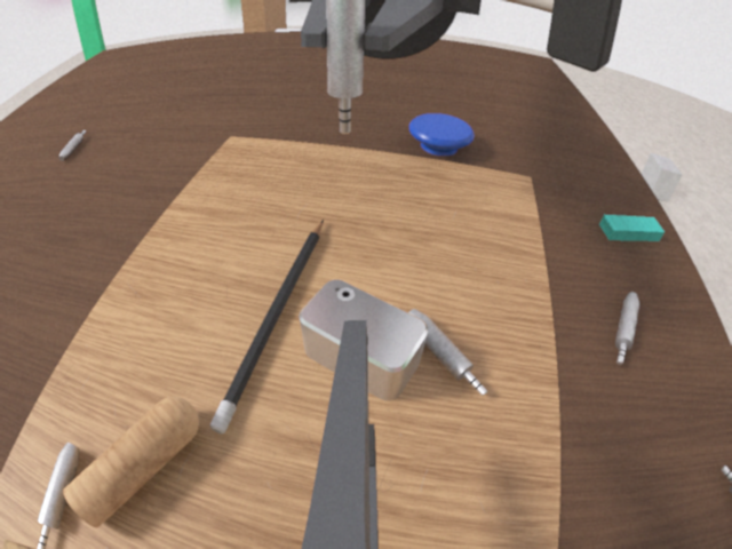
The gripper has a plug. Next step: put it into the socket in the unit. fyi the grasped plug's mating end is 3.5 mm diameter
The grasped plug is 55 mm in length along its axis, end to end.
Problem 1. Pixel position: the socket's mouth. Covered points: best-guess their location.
(345, 294)

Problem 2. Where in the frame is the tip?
(345, 132)

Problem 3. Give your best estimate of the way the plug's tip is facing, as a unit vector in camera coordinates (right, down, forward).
[-0.03, 0.68, 0.74]

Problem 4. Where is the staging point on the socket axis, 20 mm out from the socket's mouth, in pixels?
(345, 263)

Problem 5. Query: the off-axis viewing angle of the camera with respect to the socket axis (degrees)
40 degrees

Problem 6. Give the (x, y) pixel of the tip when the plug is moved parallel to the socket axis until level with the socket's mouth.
(345, 294)

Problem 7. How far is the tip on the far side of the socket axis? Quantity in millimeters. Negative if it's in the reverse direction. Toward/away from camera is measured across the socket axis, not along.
0
